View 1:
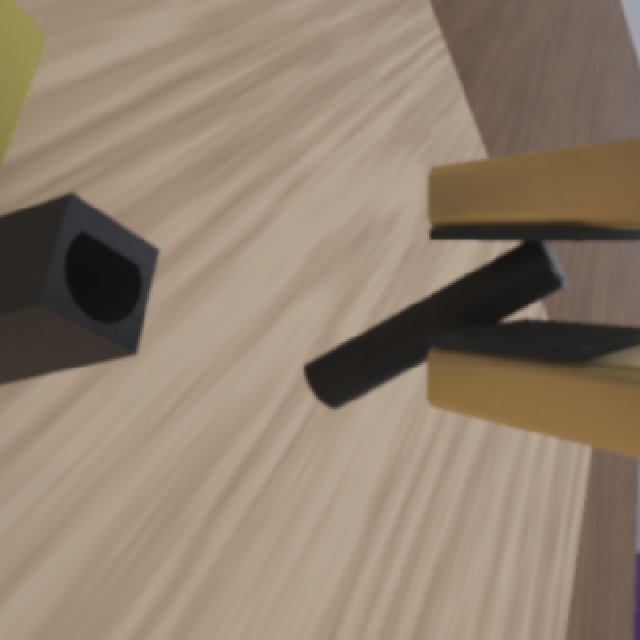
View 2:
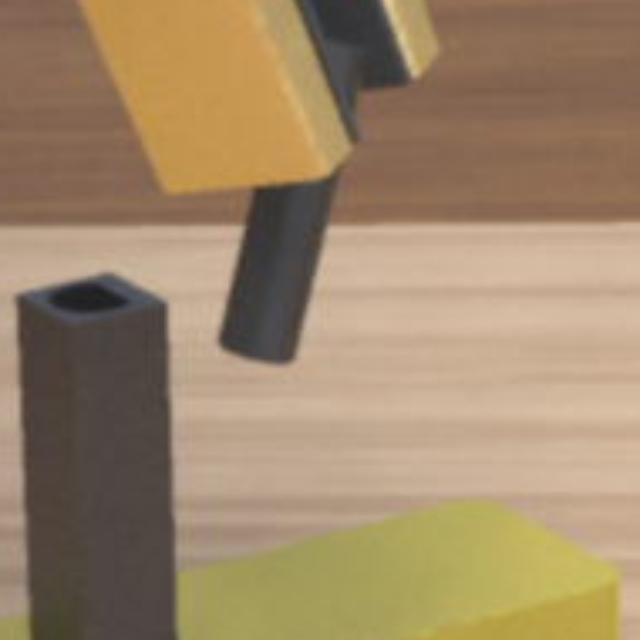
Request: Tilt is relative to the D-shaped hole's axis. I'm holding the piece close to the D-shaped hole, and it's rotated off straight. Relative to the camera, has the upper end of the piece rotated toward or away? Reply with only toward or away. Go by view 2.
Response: away

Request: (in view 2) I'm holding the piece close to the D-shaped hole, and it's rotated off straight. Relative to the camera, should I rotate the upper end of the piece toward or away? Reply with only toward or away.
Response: toward

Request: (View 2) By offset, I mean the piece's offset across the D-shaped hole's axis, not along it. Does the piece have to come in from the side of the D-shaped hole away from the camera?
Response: No

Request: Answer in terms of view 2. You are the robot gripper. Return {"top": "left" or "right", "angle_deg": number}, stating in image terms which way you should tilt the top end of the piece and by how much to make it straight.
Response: {"top": "left", "angle_deg": 15}

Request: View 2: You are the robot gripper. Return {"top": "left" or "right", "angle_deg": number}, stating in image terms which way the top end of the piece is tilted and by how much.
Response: {"top": "right", "angle_deg": 15}

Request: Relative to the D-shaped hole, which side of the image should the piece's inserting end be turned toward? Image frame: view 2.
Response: Right

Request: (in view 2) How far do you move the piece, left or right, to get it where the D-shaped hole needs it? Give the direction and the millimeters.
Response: 18 mm left

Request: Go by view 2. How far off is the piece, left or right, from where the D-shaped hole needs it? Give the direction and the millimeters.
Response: 18 mm right

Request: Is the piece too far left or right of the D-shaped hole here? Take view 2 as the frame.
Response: right
